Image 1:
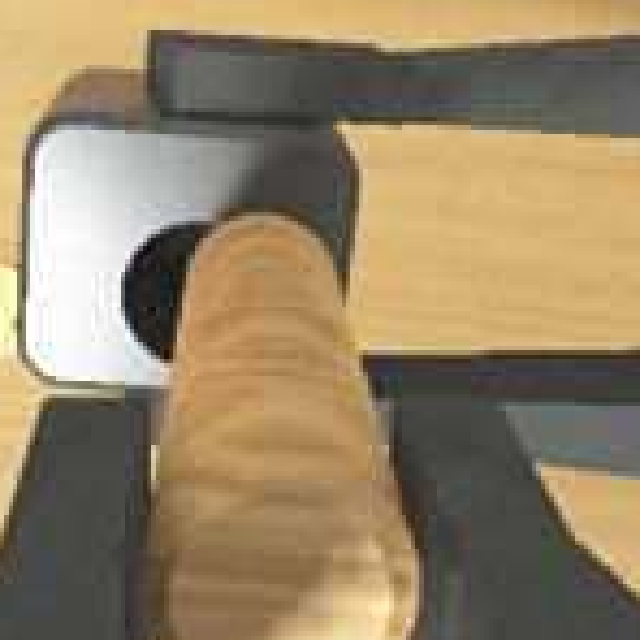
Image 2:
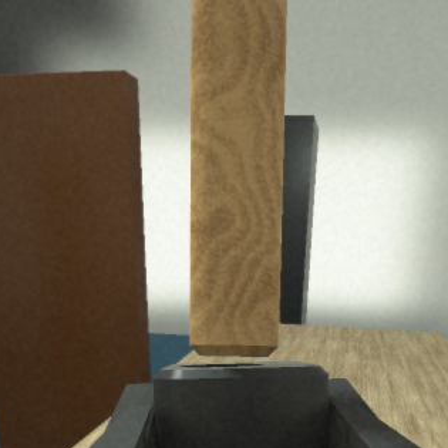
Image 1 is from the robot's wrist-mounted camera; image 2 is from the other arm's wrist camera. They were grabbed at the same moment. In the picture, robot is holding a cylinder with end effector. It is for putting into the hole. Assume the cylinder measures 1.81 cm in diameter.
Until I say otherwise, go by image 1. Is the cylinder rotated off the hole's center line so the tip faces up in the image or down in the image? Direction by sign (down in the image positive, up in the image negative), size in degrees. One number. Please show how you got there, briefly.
Tip at (260, 285)
50 mm back along its center line: (267, 392)
If it were straight, that would be at (279, 414)
The difference has a component of 21.7 px up in the image
At about 10.3 px/mm, that's 21.7 / 10.3 = 2.1 mm
Its tail end leans asin(2.1 / 50) = 2° that way, so its tip points down in the image
So: +2

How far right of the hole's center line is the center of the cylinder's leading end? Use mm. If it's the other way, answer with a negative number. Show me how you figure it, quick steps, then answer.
Tip at (260, 285), hole at (196, 296)
Gap along the axis ≈ 2.1 mm
Pushed straight in, it lands at (260, 281)
Its miss has a component of 64.1 px right
Scale that way ≈ 8.11 px/mm
Offset = 64.1 / 8.11 = 7.9 mm
So: +7.9

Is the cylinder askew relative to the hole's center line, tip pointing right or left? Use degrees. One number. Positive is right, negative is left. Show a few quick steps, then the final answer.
Tip at (260, 285)
50 mm back along its center line: (267, 392)
If it were straight, that would be at (279, 414)
The difference has a component of 12.2 px left
At about 10.78 px/mm, that's 12.2 / 10.78 = 1.1 mm
Its tail end leans asin(1.1 / 50) = 1° that way, so its tip points right
So: +1

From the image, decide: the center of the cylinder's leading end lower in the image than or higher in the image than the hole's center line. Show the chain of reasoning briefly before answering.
Tip at (260, 285), hole at (196, 296)
Gap along the axis ≈ 2.1 mm
Pushed straight in, it lands at (260, 281)
Its miss has a component of 14.8 px up in the image
Scale that way ≈ 7.96 px/mm
Offset = 14.8 / 7.96 = 1.9 mm
So: Higher
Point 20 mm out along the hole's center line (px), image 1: (195, 340)
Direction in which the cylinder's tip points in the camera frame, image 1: [0.00, -0.34, 0.94]
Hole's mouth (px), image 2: (221, 365)
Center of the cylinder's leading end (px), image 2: (233, 356)
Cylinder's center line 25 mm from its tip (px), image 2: (235, 229)
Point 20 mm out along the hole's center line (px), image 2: (218, 271)
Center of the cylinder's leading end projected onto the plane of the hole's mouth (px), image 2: (234, 366)

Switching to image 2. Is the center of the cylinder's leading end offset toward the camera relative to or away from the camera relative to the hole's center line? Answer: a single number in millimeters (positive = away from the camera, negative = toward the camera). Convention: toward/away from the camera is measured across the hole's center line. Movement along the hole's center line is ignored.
-7.6

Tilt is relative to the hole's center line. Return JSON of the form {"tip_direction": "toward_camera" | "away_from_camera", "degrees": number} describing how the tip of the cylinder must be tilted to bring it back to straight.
{"tip_direction": "away_from_camera", "degrees": 2}

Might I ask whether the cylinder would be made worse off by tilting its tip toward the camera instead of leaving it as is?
Yes
